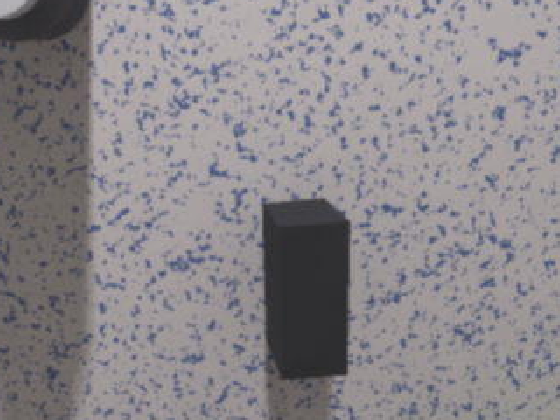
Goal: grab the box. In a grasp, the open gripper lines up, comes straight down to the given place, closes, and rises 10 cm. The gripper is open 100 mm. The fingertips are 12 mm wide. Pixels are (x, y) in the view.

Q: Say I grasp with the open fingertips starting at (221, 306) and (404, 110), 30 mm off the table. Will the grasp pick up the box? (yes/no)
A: no
